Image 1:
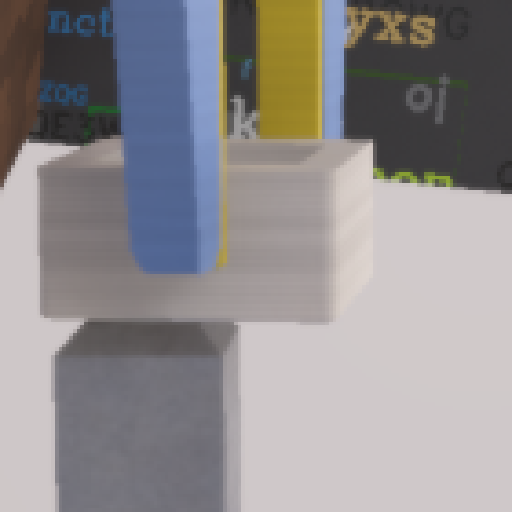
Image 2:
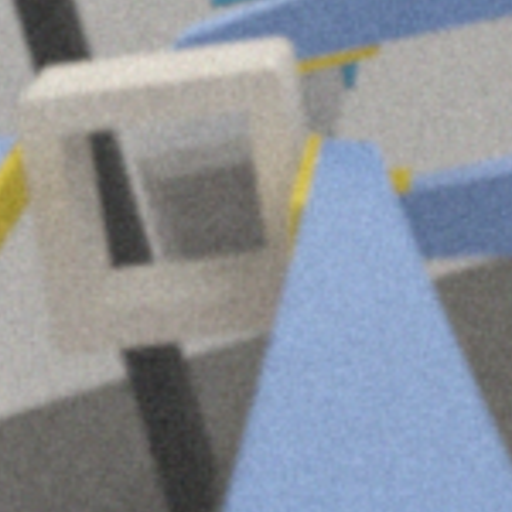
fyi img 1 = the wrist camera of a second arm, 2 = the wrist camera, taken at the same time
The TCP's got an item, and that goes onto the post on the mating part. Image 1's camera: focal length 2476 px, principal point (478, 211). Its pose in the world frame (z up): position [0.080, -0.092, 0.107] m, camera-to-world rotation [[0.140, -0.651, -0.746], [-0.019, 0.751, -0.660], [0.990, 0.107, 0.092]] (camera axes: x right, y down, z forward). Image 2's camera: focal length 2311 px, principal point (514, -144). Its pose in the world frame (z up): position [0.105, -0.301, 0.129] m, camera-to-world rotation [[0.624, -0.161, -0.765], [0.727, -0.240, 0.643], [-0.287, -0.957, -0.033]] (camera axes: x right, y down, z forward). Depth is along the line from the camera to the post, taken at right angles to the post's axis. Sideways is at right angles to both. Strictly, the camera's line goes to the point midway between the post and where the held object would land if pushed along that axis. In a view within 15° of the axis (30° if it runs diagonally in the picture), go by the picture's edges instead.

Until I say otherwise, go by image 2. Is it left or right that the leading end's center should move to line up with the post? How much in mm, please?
4.0 mm right
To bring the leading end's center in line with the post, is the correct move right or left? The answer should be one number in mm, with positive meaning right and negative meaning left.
4.0
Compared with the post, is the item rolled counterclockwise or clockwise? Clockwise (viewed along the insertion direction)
clockwise
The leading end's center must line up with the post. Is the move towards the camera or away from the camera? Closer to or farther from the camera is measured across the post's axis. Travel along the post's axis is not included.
away
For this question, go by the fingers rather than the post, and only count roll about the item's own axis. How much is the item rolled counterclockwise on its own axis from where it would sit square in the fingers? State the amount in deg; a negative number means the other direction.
8
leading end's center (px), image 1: (214, 297)
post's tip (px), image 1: (148, 316)
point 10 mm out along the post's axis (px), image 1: (146, 177)
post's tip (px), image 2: (219, 217)
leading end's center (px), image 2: (184, 174)
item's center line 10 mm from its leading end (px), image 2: (168, 211)
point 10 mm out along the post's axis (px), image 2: (205, 256)
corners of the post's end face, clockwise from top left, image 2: (159, 181), (256, 160), (279, 254), (182, 274)
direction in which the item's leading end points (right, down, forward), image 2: [-0.02, -0.15, 0.99]
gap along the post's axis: 1.1 mm
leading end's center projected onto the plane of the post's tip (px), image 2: (185, 170)
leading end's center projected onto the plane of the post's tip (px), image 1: (215, 312)
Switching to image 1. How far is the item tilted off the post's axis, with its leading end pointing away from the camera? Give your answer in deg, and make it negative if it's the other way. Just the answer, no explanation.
0
